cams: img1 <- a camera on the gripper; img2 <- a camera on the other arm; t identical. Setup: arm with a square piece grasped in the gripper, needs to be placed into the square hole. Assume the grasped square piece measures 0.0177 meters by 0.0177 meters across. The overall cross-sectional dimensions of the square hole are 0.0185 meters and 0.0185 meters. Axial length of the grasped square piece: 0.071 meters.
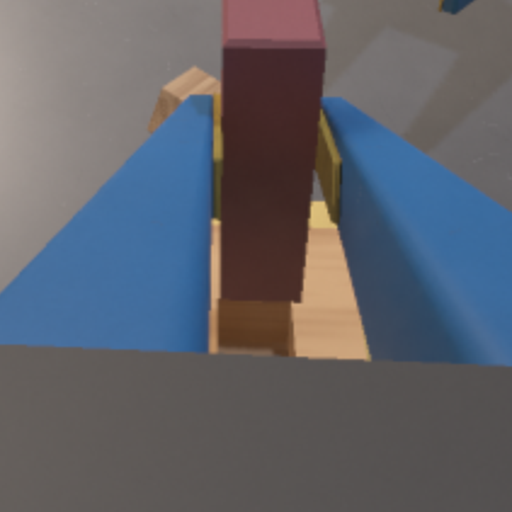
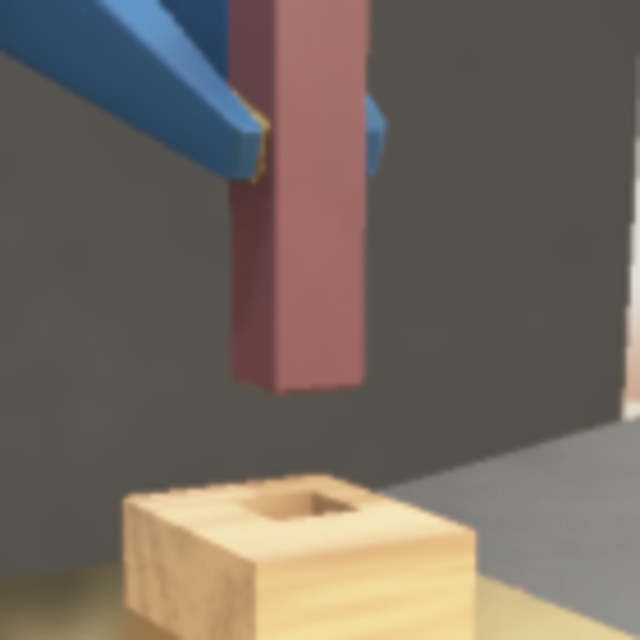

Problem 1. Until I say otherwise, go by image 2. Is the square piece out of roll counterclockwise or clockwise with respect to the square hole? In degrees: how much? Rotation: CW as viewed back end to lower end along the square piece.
0°
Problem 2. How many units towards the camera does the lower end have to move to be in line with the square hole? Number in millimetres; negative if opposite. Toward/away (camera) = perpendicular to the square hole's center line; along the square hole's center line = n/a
-0.3
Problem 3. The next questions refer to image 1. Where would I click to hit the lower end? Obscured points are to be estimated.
(258, 270)
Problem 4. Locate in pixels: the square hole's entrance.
(255, 332)
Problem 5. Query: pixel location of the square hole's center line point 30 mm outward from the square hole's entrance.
(259, 250)
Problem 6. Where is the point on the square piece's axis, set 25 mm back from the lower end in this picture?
(262, 192)
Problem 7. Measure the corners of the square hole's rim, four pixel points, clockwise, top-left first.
(217, 297), (291, 300), (297, 370), (216, 367)
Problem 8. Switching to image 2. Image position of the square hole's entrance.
(294, 505)
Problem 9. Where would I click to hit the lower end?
(296, 385)
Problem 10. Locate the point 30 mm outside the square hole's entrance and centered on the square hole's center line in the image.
(295, 346)
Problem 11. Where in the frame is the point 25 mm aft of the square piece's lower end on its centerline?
(296, 247)
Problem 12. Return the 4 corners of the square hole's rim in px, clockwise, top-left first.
(228, 501), (312, 490), (362, 510), (275, 521)
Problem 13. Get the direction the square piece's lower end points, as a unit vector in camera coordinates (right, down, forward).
[-0.01, 0.96, 0.27]
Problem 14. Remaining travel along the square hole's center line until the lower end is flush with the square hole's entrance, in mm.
22.8 mm
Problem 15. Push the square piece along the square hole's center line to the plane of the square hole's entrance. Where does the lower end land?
(295, 506)
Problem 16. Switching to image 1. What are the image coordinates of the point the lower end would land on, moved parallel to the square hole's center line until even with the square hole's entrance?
(255, 331)
